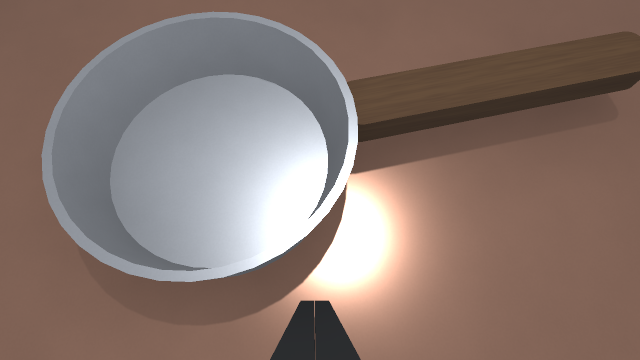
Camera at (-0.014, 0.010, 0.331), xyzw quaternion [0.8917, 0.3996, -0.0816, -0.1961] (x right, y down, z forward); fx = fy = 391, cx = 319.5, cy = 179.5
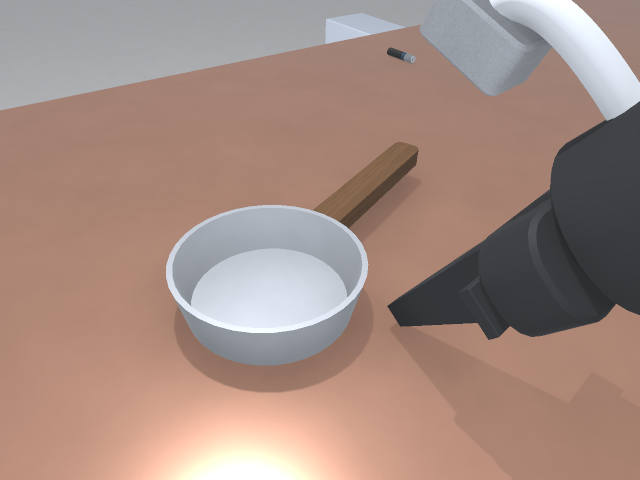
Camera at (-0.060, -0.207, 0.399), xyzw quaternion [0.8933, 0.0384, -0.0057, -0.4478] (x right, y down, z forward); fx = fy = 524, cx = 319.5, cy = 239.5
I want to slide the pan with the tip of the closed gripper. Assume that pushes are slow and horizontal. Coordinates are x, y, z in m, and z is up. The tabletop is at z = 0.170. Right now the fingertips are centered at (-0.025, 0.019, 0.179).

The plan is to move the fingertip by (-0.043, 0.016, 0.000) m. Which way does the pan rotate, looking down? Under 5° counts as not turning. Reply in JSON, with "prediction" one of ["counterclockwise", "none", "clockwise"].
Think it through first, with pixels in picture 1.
The push goes from (314, 315) to (276, 206).
In picture 1, it goes mostly up.
The center of mass is at (250, 144). Projected to the push's height, it's at (251, 148).
The push's line passes through the center of mass.
Pushing up, through the center of mass, slides it with almost no turn.
Answer: {"prediction": "none"}

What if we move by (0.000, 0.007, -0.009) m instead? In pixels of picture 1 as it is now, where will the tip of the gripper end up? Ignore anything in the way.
(328, 304)
